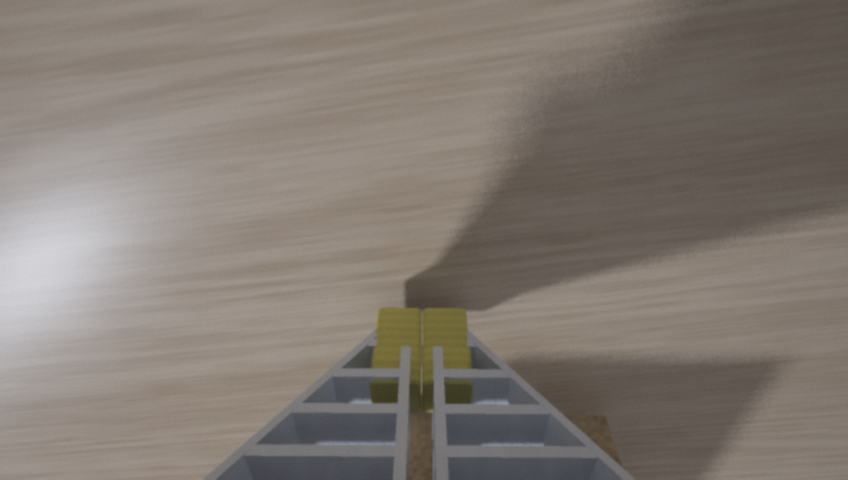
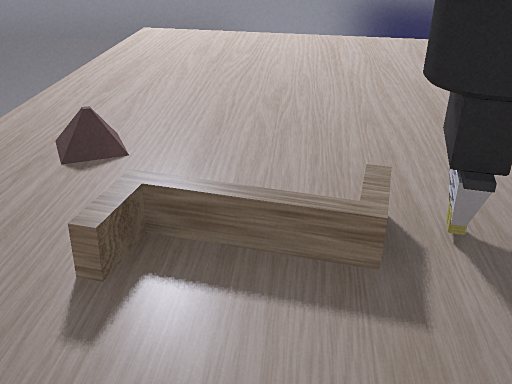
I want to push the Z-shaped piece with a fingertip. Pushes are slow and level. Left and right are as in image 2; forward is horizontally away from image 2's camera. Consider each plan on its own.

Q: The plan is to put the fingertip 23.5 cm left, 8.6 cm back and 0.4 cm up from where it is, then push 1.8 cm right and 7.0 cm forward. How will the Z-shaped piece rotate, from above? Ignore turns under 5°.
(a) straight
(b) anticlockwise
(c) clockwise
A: c

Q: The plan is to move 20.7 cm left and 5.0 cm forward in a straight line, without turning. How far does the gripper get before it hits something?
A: About 3.9 cm

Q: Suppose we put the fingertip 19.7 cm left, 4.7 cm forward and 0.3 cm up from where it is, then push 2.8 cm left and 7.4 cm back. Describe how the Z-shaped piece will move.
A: It slides, and turns counterclockwise by about 25° (seen from above).

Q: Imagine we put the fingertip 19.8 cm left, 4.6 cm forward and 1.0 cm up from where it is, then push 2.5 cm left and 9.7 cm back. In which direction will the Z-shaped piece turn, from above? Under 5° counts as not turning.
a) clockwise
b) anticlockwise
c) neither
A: b

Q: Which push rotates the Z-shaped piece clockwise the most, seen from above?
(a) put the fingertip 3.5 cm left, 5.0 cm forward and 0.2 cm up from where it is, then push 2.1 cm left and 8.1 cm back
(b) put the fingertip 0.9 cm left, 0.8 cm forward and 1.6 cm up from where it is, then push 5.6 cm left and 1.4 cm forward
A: (a)

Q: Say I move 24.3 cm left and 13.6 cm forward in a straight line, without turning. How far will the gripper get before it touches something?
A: About 3.9 cm
